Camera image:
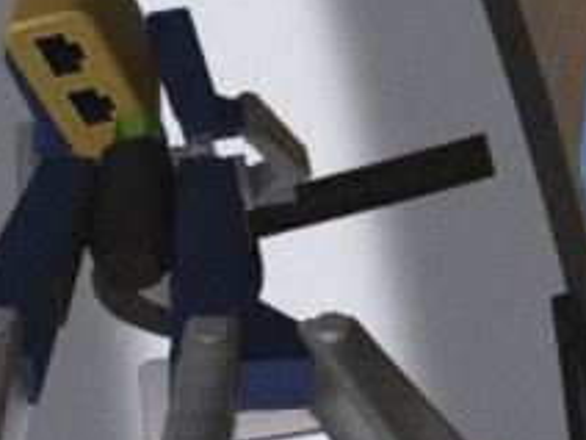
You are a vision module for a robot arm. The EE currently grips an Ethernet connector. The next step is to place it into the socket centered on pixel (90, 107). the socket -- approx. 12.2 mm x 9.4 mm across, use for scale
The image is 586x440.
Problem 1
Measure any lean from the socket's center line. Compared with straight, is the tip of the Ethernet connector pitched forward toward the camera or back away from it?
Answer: The tip is pitched back away from the camera.

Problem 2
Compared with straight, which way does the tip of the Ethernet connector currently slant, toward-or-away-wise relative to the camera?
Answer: Away from the camera

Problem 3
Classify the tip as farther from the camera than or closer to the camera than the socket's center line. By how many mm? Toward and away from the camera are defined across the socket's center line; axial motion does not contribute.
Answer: closer, 4.2 mm

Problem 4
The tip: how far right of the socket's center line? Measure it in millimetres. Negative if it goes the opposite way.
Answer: 11.7

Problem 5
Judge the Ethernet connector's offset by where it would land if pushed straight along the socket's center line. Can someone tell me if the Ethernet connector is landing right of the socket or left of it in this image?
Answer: It's landing right of it.

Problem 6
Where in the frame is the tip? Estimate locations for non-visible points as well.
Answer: [140, 132]

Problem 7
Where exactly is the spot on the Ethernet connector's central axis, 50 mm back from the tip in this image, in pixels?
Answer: [130, 270]

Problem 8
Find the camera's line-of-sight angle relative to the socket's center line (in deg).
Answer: 47°

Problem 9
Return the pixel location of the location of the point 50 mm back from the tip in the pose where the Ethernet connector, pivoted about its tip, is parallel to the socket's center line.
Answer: [130, 334]

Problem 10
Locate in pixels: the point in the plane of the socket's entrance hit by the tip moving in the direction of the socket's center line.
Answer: [142, 99]

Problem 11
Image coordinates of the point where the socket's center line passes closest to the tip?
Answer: [86, 140]
